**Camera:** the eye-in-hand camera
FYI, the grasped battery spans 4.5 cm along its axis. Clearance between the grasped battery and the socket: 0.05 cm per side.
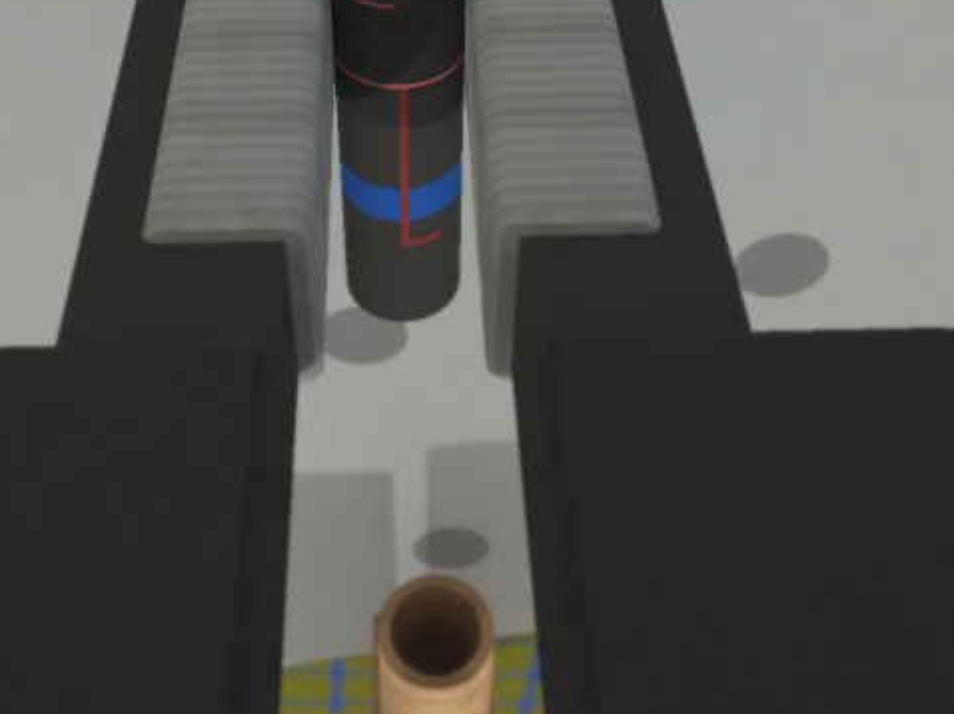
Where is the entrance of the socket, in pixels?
(435, 630)

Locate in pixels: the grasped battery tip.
(403, 279)

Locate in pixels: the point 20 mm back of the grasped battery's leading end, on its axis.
(400, 121)

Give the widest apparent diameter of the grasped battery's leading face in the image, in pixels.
108

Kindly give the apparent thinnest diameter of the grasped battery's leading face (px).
84

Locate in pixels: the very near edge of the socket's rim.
(436, 676)

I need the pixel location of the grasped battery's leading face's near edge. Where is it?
(403, 323)

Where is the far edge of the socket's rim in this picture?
(435, 586)

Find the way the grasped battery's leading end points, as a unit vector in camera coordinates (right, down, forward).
[0.01, 0.78, 0.62]

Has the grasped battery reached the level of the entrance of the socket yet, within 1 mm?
No

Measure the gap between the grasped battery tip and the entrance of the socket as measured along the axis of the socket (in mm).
67

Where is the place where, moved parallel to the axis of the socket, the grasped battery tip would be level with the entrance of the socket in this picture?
(410, 632)

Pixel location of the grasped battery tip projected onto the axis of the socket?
(437, 277)

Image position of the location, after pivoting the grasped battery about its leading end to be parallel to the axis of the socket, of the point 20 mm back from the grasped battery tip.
(400, 121)

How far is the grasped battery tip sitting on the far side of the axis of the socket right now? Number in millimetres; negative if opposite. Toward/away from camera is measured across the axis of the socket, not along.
0
